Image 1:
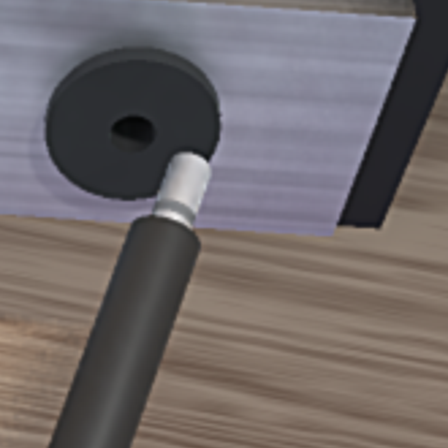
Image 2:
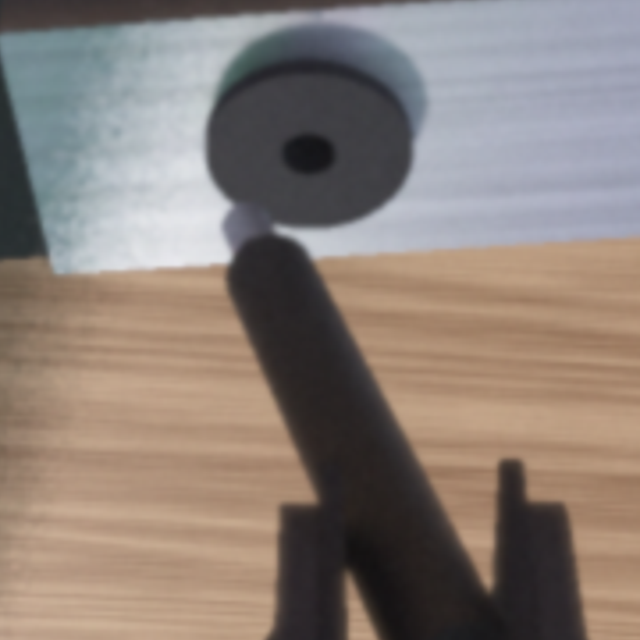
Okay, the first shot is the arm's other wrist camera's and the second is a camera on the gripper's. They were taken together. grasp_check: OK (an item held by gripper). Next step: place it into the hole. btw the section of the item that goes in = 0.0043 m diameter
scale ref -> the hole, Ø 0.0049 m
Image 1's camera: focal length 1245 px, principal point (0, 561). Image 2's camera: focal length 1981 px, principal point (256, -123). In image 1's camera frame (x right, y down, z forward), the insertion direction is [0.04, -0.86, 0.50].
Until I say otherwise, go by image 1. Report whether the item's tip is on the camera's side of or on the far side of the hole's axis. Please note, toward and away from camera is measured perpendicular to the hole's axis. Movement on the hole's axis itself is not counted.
Camera's side
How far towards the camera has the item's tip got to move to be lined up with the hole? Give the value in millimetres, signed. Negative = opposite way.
-0.7
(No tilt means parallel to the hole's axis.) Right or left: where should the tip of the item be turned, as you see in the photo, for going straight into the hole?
left
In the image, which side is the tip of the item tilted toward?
Right
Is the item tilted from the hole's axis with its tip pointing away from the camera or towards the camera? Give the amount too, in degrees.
Towards, 11°
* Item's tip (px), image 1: (191, 166)
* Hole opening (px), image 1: (132, 134)
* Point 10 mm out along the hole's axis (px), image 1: (133, 202)
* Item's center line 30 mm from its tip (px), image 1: (98, 423)
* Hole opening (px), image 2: (308, 154)
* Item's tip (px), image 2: (244, 223)
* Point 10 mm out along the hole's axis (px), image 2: (308, 236)
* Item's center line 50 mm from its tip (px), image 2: (424, 598)
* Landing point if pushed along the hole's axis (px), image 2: (247, 173)
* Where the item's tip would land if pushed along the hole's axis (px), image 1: (188, 124)
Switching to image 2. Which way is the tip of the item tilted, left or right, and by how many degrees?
Left, 15 degrees
